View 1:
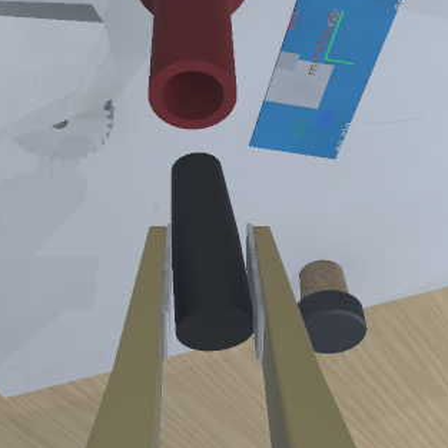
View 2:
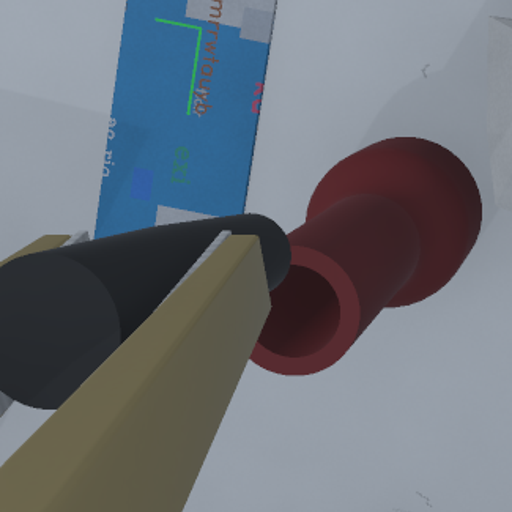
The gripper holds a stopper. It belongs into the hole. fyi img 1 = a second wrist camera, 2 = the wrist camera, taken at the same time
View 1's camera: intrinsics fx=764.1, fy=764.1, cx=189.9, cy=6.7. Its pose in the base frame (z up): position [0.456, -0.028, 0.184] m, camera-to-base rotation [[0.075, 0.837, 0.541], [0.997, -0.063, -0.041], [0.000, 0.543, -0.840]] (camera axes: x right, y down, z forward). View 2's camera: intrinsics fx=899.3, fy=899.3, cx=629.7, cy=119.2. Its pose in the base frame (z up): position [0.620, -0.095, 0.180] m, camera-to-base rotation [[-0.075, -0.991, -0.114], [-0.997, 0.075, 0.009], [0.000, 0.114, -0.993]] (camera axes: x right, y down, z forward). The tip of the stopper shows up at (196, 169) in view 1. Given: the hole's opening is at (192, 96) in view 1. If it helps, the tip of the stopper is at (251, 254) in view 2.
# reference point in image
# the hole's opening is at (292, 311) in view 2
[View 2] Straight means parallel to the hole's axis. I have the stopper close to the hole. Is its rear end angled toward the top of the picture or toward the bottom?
Top

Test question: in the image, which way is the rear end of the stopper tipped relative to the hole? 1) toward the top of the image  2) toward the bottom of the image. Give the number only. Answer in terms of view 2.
1

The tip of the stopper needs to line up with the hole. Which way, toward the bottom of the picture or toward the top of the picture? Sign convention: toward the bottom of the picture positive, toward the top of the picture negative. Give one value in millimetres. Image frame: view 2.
13

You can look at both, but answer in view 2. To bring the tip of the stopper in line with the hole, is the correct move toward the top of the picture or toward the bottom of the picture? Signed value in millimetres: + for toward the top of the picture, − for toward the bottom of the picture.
-13

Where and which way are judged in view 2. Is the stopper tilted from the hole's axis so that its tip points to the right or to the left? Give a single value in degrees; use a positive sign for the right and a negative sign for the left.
5

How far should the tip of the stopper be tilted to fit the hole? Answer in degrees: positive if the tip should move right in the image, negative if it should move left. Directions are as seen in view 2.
-5°
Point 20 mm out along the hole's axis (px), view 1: (192, 153)
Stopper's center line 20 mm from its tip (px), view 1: (205, 239)
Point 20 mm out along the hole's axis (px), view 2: (239, 357)
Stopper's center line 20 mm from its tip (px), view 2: (170, 284)
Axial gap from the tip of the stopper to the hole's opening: 12 mm
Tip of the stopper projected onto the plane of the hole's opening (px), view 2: (283, 234)
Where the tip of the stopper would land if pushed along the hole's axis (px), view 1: (196, 135)

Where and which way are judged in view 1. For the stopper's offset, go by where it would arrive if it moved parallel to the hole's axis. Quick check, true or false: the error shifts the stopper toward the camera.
False

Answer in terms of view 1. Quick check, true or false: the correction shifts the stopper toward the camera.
True
